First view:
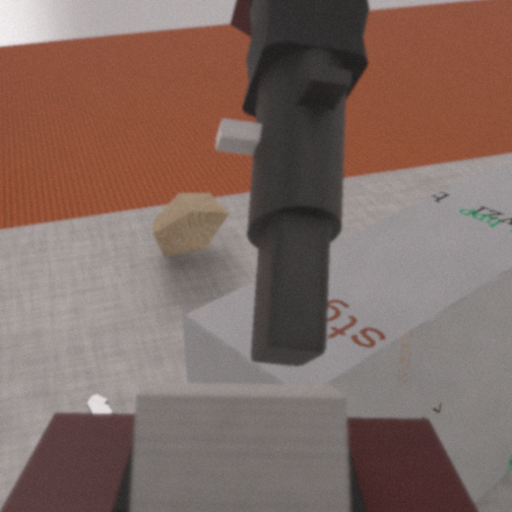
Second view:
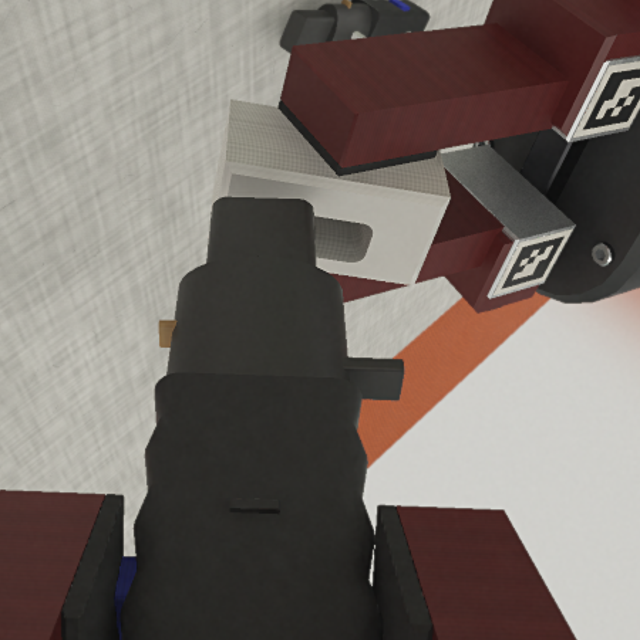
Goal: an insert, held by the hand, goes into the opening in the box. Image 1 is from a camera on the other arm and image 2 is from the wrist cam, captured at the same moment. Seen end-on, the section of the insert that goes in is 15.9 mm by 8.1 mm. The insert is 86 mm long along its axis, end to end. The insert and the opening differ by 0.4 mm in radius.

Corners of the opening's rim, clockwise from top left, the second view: (278, 210), (376, 225), (362, 264), (267, 250)
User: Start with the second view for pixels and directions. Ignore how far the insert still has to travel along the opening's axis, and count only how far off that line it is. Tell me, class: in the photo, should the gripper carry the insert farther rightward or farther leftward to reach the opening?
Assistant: It should carry it farther rightward.
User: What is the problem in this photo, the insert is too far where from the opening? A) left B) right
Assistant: A
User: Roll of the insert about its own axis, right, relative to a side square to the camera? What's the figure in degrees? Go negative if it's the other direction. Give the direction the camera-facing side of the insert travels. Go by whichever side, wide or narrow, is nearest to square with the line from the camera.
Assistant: 0
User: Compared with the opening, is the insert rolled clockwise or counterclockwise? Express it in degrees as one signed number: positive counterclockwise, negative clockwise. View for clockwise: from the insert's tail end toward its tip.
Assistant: 9
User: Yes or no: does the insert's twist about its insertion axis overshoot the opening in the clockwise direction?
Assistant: No
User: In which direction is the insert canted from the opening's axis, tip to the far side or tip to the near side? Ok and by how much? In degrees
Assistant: Far side, 4°
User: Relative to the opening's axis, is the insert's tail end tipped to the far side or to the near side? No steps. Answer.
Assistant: Near side
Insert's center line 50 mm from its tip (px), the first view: (302, 49)
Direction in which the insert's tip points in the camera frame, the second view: [0.04, -0.61, 0.79]
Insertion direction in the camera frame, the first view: [-0.02, 0.95, -0.32]
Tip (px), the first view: (286, 357)
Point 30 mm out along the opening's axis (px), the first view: (231, 173)
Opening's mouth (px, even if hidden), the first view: (228, 399)
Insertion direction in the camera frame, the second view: [0.04, -0.67, 0.74]
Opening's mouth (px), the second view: (321, 238)
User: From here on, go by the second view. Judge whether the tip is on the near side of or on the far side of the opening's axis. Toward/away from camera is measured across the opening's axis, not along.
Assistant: Near side
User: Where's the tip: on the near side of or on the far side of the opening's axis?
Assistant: Near side
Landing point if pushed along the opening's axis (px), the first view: (286, 407)
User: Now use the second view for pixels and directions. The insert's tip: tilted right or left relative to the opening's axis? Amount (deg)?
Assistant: 0°
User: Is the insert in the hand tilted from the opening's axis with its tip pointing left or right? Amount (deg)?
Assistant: 0°
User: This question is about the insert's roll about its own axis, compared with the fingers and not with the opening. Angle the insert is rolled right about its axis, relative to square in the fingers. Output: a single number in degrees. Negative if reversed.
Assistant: 0
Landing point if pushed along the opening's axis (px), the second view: (263, 191)
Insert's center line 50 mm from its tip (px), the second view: (255, 468)
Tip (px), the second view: (262, 218)
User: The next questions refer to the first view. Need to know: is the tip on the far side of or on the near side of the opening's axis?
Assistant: Far side
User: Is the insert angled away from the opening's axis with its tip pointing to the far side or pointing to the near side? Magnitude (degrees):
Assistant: Near side, 1°
